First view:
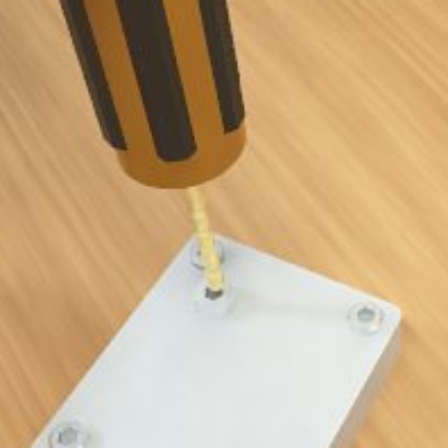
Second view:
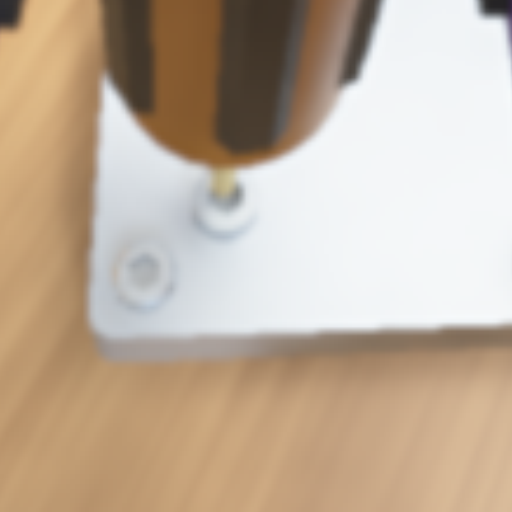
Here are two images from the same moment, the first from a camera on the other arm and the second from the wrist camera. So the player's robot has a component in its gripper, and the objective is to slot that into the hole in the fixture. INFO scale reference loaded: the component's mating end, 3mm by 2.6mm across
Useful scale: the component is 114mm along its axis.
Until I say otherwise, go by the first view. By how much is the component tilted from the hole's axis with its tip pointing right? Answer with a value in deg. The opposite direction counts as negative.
1.2
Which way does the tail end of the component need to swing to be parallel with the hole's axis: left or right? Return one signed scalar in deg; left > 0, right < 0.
-1.2
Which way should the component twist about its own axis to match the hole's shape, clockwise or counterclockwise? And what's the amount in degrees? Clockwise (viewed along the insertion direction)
Unclear from this view: somewhere between 31.0° clockwise and 6.0° counterclockwise. A closer look or another angle would help.
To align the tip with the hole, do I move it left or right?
left
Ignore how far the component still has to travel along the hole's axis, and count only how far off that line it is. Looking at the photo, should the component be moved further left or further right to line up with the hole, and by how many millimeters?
Further left, 0.8 mm
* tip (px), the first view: x=216, y=285
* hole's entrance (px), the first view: x=213, y=291
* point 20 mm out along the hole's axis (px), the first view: x=198, y=220
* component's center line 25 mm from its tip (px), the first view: x=194, y=194
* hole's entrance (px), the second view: x=226, y=195
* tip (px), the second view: x=222, y=183
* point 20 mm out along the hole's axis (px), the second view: x=230, y=127
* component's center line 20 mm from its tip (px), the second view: x=227, y=118
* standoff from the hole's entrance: 1.7 mm
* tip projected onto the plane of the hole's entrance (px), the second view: x=222, y=188
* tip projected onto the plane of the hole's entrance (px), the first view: x=217, y=290
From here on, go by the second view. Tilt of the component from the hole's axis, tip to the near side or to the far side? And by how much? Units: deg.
1.1° to the far side
